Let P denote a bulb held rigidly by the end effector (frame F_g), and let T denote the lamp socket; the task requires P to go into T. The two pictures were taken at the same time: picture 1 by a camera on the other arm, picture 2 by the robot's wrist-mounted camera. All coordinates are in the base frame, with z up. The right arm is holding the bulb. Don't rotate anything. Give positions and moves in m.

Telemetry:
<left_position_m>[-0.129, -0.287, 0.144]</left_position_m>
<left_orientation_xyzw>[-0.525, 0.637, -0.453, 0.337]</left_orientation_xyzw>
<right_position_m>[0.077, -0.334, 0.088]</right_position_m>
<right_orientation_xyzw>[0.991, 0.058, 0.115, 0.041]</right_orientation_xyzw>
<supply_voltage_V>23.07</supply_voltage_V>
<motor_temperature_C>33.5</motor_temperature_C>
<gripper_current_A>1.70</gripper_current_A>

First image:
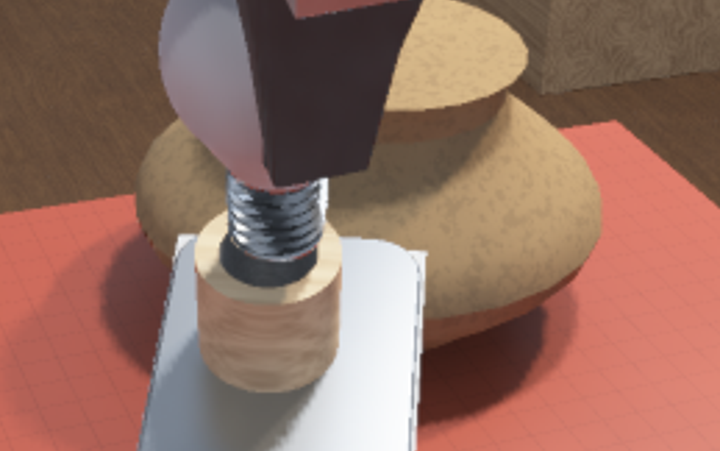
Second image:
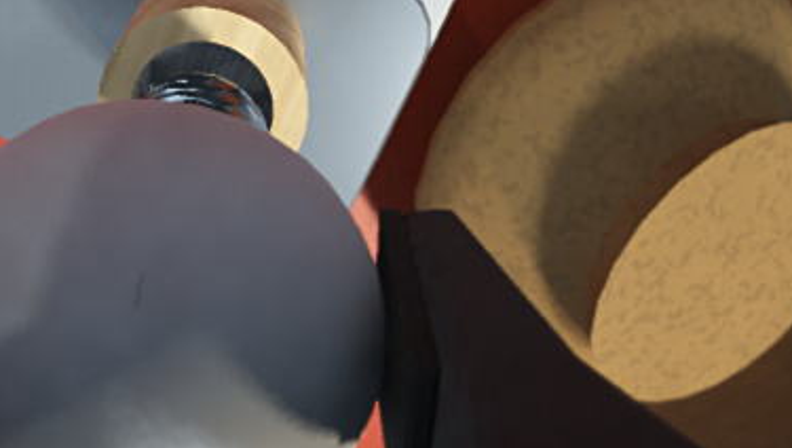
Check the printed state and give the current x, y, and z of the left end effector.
[-0.129, -0.287, 0.144]
